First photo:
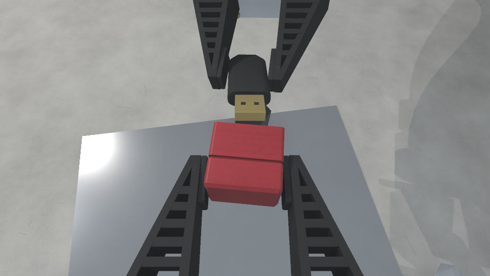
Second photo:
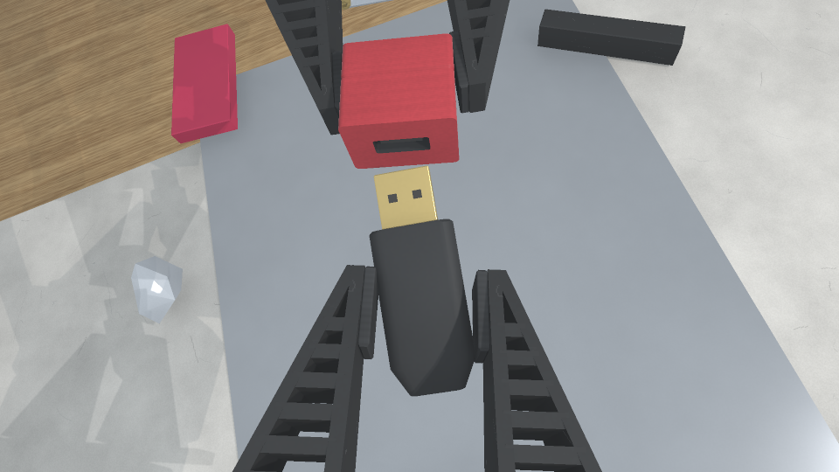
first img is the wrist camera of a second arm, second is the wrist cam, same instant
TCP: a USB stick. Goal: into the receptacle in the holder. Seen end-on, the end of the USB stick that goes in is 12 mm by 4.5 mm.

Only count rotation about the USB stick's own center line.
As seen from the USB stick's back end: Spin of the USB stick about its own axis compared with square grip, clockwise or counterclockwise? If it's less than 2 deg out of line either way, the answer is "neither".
counterclockwise
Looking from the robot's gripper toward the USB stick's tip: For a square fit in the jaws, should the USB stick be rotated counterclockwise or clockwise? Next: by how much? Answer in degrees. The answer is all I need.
clockwise, 4 deg
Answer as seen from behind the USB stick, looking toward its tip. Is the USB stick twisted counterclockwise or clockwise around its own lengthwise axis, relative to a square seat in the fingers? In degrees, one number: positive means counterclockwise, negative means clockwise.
4
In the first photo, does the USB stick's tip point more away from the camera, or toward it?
toward
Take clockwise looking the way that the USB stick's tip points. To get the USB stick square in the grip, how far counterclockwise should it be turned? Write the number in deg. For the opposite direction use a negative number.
-4
